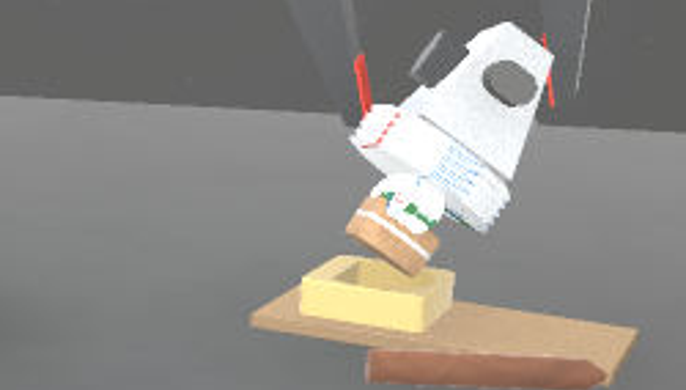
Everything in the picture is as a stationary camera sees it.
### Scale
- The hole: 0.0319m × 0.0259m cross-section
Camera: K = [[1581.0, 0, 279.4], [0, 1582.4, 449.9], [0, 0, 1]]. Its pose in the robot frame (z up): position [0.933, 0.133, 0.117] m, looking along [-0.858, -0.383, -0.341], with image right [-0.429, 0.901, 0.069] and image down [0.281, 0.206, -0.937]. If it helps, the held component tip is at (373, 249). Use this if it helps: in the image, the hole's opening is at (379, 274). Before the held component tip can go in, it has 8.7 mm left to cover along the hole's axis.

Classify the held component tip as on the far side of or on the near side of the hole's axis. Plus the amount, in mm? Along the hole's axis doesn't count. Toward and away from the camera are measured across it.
Hard to tell from this view: probably between 11.0 mm to the near side and 3.0 mm to the far side. A closer look or another angle would help.

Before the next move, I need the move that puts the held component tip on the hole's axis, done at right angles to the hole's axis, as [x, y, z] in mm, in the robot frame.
[-8.7, -0.7, 0.0]

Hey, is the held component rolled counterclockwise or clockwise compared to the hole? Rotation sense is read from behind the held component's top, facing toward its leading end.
counterclockwise

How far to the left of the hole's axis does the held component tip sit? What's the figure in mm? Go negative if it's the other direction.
2.5

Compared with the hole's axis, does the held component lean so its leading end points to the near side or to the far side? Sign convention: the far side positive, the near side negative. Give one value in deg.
-17

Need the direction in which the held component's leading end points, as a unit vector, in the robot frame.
[0.41, -0.37, -0.83]

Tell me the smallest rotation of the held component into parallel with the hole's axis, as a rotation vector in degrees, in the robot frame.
[23, 25, 0]
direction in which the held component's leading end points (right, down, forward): [-0.57, 0.82, 0.07]
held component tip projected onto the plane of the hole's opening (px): (370, 280)
